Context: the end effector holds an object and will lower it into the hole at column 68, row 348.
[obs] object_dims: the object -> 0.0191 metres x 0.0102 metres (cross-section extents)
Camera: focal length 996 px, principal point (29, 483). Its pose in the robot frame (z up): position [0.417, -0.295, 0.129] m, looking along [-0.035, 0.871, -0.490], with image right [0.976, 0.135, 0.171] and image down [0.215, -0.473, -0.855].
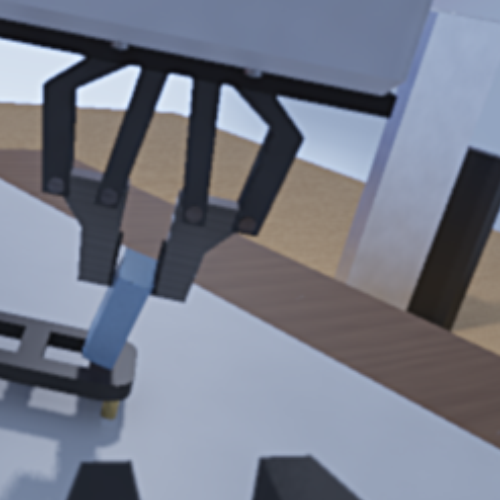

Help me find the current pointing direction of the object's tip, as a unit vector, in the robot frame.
[-0.19, 0.19, -0.96]
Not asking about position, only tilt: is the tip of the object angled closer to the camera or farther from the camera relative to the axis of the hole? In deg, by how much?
11° farther
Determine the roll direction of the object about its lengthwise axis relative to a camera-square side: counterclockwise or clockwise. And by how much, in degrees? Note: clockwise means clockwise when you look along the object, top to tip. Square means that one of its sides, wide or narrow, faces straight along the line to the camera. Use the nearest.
6° counterclockwise
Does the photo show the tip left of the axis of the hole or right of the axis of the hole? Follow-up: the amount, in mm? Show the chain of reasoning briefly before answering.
Tip at (100, 347), hole at (68, 348)
Gap along the axis ≈ 4.4 mm
Pushed straight in, it lands at (97, 360)
Its miss has a component of 31.2 px right
Scale that way ≈ 3.17 px/mm
Offset = 31.2 / 3.17 = 9.8 mm
Answer: 9.8 mm right
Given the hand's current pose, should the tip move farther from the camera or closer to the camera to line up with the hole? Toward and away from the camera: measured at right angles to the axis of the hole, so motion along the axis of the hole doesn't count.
Farther
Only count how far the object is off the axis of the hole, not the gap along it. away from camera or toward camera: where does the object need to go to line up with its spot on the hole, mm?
away from camera, 5.1 mm
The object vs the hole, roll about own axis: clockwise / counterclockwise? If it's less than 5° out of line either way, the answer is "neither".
neither
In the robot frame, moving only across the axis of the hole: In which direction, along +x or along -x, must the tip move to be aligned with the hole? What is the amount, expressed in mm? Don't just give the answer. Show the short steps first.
Move right ≈ -9.8 mm, along [1.00, 0.01, 0.00]
Move farther from the camera ≈ 5.1 mm, along [-0.01, 1.00, 0.00]
x: -9.8 × 1.0 + 5.1 × -0.01 = -9.9 mm
Answer: 9.9 mm -x
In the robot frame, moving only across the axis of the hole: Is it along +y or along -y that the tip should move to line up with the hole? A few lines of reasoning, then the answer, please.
Move right ≈ -9.8 mm, along [1.00, 0.01, 0.00]
Move farther from the camera ≈ 5.1 mm, along [-0.01, 1.00, 0.00]
y: -9.8 × 0.01 + 5.1 × 1.0 = 5.0 mm
Answer: +y
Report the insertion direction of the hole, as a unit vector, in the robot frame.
[0.00, 0.00, -1.00]
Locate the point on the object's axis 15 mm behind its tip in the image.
(119, 309)
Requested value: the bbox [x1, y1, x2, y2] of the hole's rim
[41, 331, 93, 367]
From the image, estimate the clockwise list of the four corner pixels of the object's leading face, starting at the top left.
(89, 325), (119, 338), (112, 370), (81, 357)
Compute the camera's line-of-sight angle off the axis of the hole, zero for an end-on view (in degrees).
69
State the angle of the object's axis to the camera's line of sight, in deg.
58
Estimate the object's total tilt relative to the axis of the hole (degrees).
16
